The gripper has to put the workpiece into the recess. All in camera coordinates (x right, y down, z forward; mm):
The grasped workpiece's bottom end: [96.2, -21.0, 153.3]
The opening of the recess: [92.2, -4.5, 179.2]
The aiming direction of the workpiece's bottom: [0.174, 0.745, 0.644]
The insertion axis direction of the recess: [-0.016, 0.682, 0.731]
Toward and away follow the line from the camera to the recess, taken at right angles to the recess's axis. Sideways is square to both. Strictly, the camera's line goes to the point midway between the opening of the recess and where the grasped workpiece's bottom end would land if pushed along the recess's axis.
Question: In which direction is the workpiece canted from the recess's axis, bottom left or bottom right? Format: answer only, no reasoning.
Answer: Right
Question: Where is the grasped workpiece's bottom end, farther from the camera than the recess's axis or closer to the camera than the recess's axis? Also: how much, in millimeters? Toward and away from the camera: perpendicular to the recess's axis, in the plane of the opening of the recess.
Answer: Closer, 2 mm
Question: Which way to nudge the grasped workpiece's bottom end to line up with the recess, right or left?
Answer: Left
